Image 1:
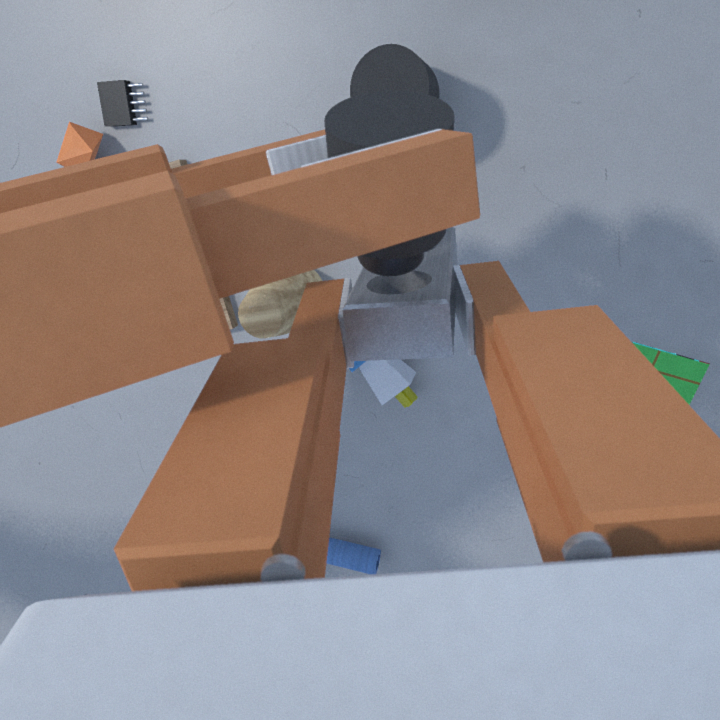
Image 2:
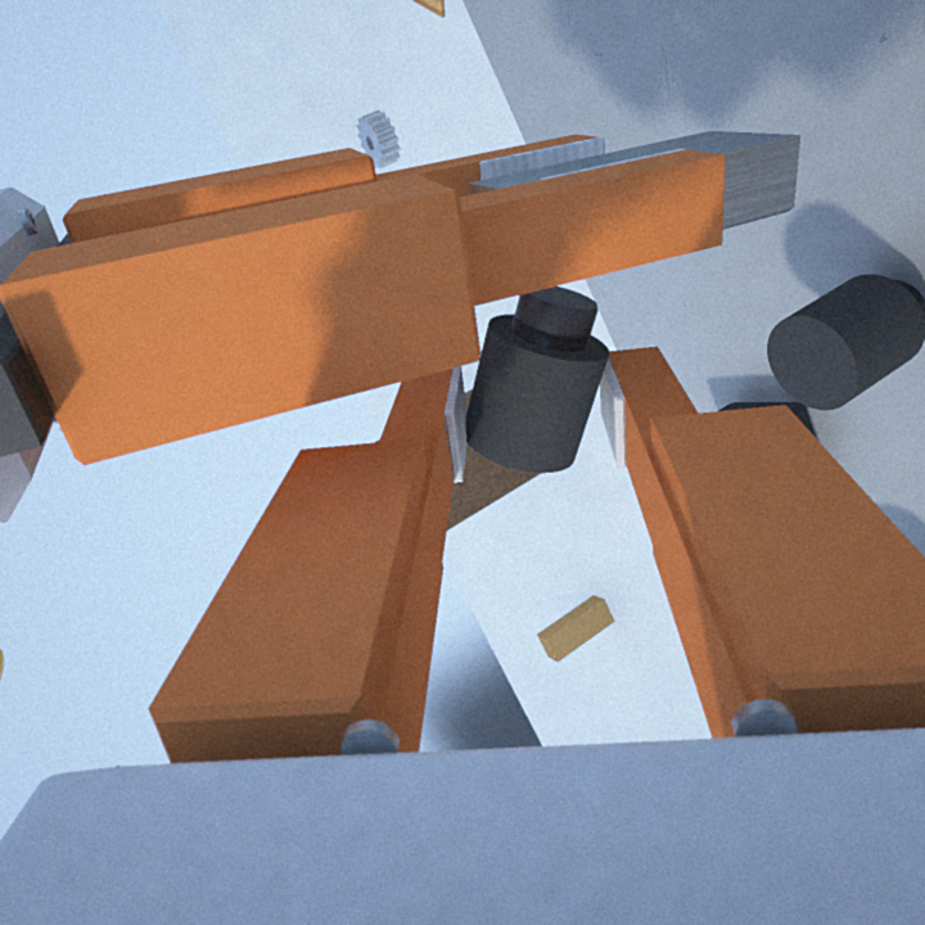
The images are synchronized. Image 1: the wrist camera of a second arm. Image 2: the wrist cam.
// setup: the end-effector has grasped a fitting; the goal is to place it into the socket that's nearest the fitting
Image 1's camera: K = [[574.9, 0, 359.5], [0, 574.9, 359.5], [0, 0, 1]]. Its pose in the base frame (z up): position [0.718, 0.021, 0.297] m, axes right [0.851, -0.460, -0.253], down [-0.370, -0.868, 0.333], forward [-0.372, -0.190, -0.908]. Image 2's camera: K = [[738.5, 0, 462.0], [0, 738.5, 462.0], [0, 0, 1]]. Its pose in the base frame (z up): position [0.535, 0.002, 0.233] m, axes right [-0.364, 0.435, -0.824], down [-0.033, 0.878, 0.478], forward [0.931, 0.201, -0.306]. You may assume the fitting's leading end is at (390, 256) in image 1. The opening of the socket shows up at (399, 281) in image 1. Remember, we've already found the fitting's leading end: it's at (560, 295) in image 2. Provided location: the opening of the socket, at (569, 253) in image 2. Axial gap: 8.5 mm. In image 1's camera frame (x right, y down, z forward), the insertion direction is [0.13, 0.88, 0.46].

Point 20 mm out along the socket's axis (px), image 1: (391, 208)
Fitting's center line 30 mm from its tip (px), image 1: (389, 147)
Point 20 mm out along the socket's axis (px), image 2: (573, 340)
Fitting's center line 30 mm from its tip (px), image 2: (526, 417)
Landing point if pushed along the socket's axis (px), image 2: (558, 257)
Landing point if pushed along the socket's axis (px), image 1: (394, 286)

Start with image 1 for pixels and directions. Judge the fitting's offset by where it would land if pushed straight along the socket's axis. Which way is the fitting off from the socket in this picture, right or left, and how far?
Left, 1.4 mm

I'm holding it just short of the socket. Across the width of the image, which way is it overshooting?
To the left.

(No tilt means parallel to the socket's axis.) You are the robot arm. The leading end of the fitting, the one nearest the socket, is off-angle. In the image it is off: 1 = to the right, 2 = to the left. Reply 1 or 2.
2

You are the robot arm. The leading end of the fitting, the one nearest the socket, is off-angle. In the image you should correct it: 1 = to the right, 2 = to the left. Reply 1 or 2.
1

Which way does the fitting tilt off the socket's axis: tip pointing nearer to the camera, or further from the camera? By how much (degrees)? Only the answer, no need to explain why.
Further, 19 degrees

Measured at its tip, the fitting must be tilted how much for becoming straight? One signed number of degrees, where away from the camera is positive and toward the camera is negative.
-19°

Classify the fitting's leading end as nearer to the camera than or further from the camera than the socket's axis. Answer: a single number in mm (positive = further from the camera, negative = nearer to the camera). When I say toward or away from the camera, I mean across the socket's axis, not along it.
-3.2

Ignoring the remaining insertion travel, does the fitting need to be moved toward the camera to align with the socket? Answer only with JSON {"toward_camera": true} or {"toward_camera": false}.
{"toward_camera": false}

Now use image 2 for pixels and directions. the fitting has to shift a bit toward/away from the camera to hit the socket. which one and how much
away, 2.6 mm

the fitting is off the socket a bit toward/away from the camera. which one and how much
toward, 2.6 mm

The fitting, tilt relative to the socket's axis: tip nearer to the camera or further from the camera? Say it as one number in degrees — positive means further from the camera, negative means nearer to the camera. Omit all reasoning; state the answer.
3

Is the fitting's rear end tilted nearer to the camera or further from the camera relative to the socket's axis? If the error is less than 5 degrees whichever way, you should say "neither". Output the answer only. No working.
neither

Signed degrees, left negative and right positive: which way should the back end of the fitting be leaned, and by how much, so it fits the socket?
+19°

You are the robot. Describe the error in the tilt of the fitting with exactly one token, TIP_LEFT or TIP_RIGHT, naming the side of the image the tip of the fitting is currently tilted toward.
TIP_RIGHT
